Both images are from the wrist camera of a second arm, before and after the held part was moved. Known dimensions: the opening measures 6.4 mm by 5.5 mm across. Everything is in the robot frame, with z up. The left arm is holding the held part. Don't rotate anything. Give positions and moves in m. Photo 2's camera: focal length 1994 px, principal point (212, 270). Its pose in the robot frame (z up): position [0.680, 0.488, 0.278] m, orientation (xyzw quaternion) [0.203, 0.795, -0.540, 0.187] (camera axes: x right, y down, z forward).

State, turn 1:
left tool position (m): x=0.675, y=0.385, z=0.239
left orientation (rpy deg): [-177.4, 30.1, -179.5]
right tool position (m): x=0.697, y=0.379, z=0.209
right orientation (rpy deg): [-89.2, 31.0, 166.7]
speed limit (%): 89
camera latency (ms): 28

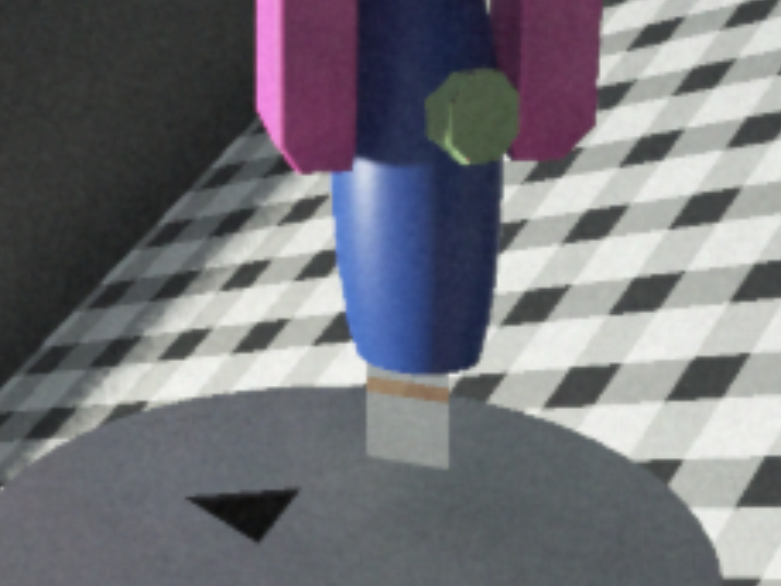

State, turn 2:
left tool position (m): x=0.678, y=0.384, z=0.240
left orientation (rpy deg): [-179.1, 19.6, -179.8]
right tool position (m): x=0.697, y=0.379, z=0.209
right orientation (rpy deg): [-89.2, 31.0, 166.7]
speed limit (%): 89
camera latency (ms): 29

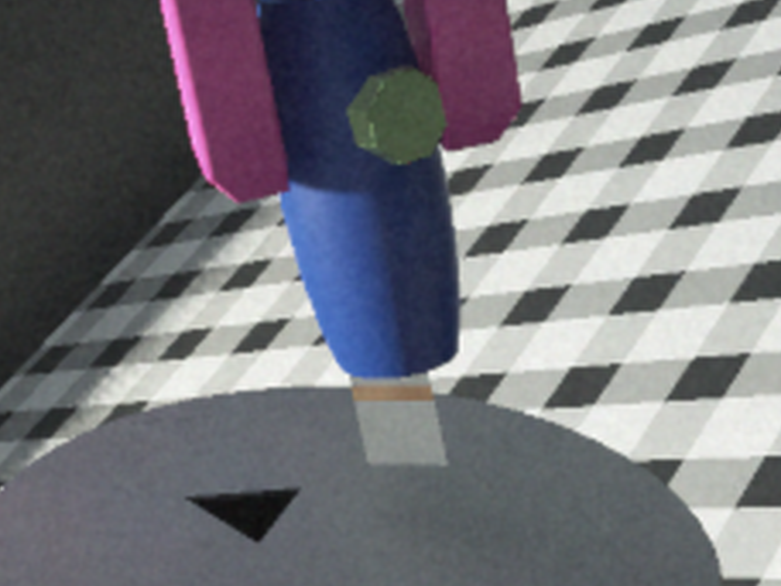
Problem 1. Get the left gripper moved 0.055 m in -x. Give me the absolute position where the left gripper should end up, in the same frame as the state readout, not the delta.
x=0.623, y=0.384, z=0.240
